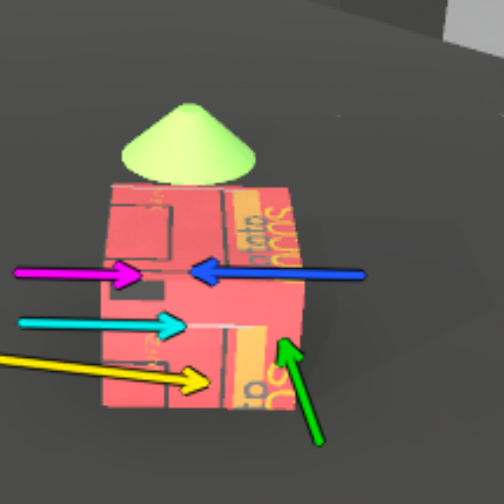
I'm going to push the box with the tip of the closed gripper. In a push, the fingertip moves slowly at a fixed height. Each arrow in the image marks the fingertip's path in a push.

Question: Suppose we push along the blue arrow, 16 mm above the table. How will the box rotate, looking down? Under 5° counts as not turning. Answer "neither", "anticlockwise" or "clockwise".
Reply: anticlockwise

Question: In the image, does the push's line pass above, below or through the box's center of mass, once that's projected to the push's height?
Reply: Above it

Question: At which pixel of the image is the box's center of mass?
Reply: [199, 291]

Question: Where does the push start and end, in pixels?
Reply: From [361, 275] to [195, 271]
